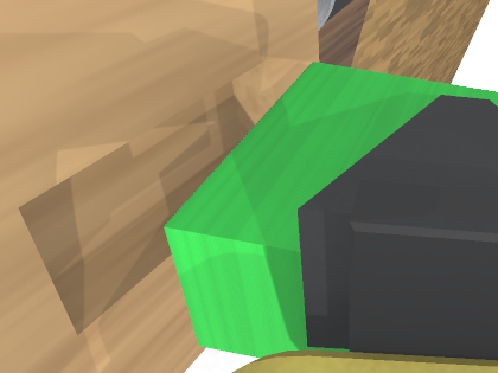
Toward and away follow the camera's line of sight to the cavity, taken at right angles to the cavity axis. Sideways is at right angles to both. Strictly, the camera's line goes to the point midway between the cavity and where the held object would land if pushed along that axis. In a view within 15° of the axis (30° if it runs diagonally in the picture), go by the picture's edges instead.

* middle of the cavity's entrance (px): [187, 177]
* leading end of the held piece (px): [261, 182]
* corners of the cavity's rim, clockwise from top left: [18, 207], [270, 57], [280, 160], [77, 335]
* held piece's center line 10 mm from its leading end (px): [308, 190]
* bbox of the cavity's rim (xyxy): [18, 57, 280, 335]
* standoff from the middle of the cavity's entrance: 15.9 mm
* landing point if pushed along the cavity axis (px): [199, 158]
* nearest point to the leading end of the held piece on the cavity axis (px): [250, 202]
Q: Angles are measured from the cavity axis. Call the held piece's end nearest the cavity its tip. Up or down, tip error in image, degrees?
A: Down 10°
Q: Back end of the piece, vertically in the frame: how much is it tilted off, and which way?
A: 10°, up
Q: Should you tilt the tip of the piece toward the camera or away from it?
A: away
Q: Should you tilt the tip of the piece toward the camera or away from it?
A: away
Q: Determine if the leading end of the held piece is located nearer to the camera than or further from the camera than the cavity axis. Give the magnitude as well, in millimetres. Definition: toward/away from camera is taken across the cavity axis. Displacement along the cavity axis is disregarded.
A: further, 0.4 mm
